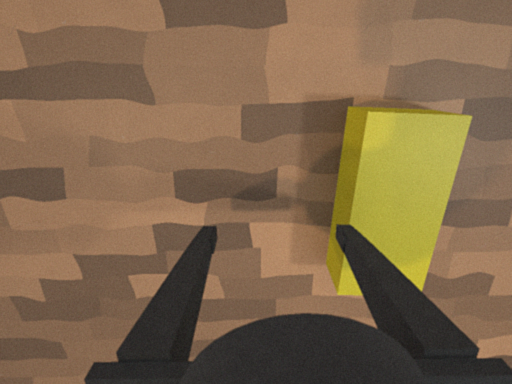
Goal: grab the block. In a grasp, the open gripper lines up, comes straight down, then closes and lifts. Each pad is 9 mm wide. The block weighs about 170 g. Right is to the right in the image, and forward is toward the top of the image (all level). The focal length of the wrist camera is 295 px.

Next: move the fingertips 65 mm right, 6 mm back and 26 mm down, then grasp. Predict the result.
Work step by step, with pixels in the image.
Open fingertips: [322, 221] and [424, 220]
Their height above the table: 8 mm
Way in: clear.
The fingers overlap it by 26 mm from their tips.
Width at the pads: 51 mm
Once gripped, the pads press on it head-on.
Weight: about 170 g
Center of mass: [384, 203], 16 mm horizontally from the middle of where it's gripped
The pads can hold that.
Answer: It's held firmly, and lifts cleanly.
